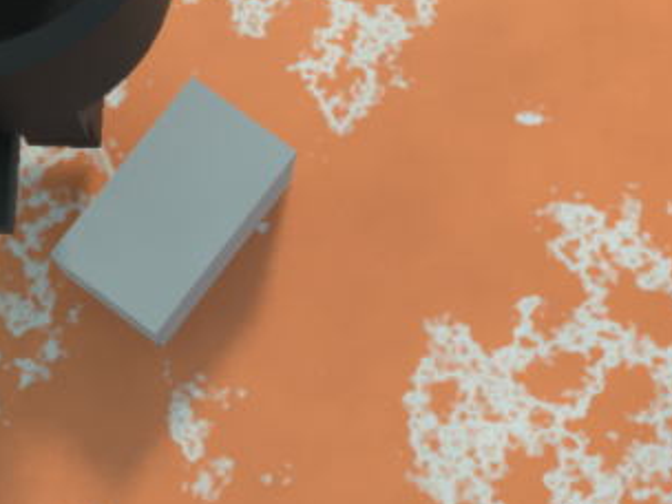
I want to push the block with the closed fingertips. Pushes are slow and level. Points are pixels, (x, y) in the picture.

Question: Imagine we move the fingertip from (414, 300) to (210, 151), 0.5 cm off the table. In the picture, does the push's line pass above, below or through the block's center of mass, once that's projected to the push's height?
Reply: Above it

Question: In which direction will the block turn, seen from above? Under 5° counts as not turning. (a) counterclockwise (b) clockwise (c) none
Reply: a
